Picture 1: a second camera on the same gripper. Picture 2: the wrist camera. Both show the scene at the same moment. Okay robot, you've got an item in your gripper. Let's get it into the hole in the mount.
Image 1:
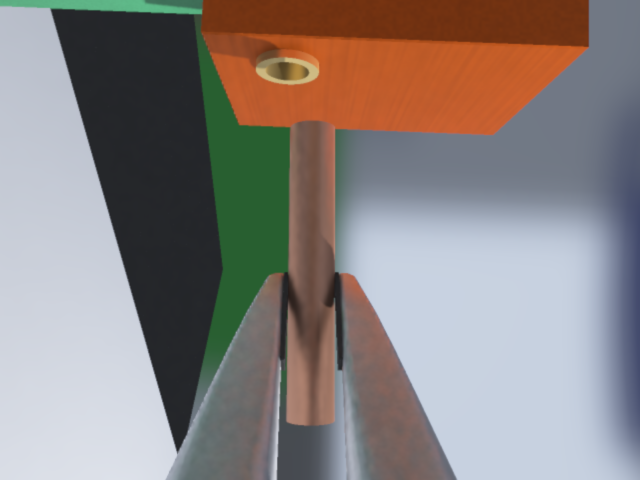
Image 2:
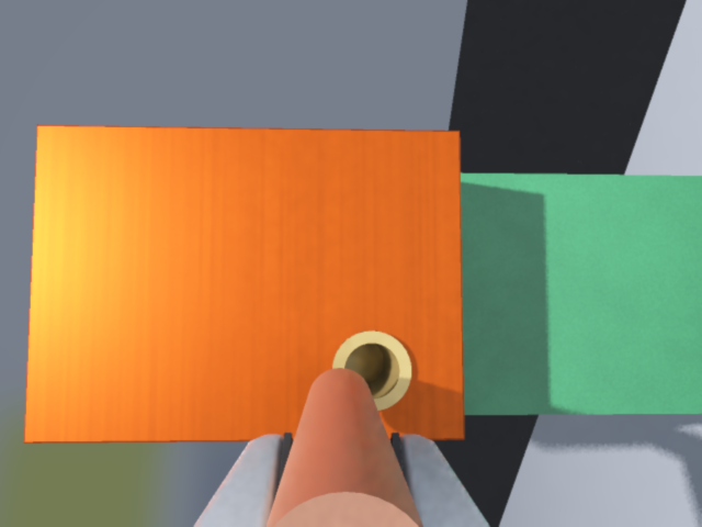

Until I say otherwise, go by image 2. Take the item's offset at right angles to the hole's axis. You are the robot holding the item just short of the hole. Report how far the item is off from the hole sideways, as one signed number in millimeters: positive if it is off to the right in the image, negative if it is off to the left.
-6.3 mm
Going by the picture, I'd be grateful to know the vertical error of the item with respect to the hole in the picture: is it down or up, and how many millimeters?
Down, 3.3 mm
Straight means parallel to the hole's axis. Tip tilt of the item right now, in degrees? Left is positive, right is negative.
-1.9°
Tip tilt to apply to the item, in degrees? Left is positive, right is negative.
+1.9°
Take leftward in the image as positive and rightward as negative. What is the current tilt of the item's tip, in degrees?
-1.9°
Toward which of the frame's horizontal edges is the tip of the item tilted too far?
Toward the top edge
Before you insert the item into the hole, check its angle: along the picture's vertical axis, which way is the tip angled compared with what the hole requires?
Up
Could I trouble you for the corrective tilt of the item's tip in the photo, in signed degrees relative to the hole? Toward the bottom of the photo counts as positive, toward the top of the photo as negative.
+1.7°
